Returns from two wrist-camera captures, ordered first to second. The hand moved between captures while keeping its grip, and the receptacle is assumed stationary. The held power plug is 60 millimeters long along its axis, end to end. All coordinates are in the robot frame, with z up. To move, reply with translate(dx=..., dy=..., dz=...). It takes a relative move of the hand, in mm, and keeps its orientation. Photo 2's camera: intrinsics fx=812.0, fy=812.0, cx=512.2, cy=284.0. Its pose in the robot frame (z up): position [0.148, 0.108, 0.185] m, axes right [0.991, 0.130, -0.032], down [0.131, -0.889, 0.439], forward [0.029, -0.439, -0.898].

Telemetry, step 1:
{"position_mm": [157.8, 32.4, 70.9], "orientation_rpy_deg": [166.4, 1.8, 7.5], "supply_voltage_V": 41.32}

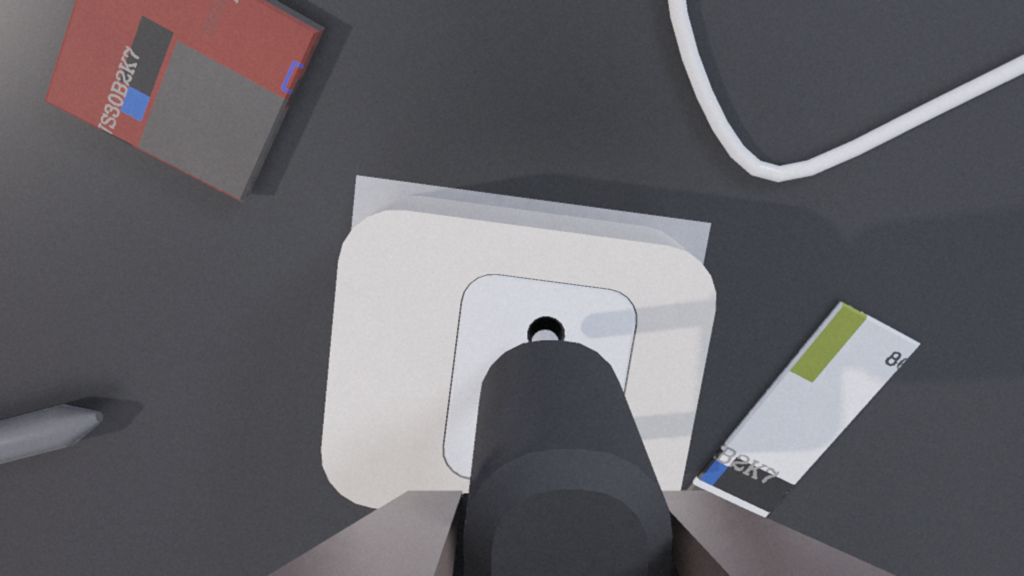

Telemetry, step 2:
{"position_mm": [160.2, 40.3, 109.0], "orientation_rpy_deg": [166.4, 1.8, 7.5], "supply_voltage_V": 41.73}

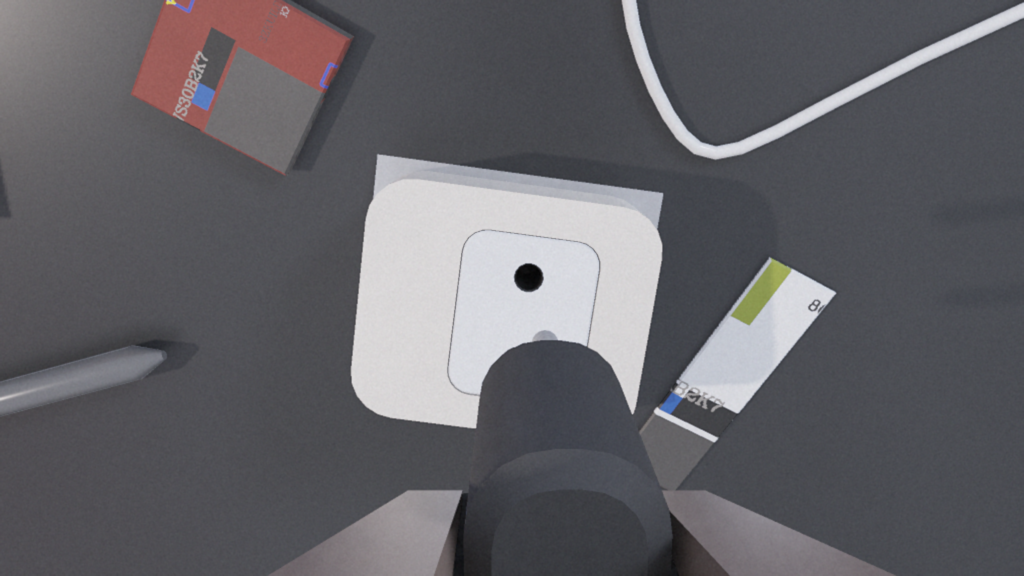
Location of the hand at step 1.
[157.8, 32.4, 70.9]
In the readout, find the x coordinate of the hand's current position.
160.2 mm
